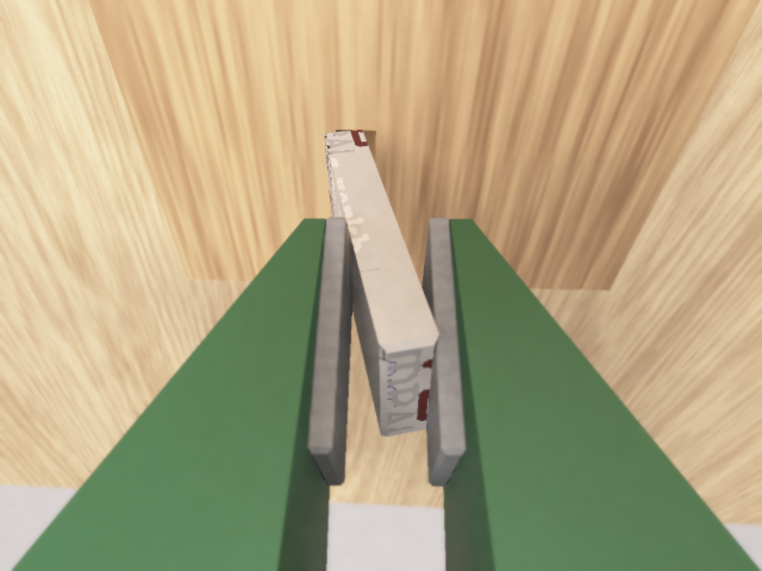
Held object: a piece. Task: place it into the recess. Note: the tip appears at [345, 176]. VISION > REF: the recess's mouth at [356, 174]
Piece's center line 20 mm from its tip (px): [367, 253]
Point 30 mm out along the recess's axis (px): [346, 295]
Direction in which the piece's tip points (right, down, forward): [-0.20, -0.68, 0.70]
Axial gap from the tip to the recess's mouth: 7.5 mm
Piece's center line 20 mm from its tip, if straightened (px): [337, 260]
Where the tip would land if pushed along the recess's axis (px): [348, 152]

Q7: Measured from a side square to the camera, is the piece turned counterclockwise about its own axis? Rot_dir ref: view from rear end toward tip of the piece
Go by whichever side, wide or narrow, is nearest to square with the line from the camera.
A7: No

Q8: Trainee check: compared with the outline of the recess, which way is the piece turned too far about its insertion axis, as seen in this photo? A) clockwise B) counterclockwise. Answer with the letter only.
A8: B

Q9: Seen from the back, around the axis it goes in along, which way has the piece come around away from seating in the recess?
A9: Counterclockwise

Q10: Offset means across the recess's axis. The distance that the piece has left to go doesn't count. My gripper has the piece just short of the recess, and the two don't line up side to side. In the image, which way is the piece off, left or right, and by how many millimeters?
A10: Left, 1.8 mm

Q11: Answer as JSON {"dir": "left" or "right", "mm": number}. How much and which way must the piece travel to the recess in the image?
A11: {"dir": "right", "mm": 1.8}

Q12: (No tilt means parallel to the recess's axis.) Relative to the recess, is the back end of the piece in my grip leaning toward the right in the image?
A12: Yes

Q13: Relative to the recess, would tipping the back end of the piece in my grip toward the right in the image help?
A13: No

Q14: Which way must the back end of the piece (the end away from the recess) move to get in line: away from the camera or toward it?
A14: Away from the camera

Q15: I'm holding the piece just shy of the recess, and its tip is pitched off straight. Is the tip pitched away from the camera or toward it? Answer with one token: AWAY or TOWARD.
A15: AWAY

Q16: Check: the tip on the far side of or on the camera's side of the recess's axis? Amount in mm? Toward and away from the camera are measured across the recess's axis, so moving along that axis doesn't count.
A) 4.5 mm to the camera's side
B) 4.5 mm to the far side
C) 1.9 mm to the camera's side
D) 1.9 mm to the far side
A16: A
